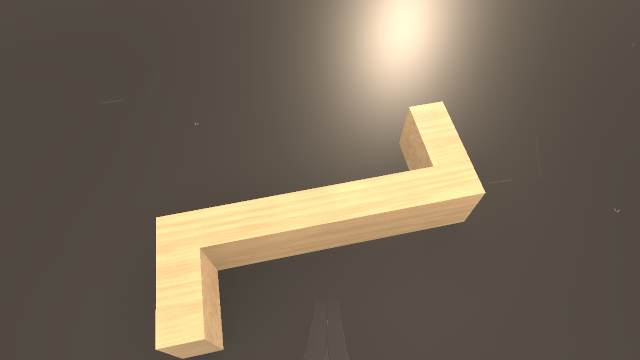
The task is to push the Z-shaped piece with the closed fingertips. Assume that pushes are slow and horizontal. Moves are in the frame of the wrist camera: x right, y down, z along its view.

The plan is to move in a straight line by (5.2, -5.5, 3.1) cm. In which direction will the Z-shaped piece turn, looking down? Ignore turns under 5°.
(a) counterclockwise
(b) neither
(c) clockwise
a
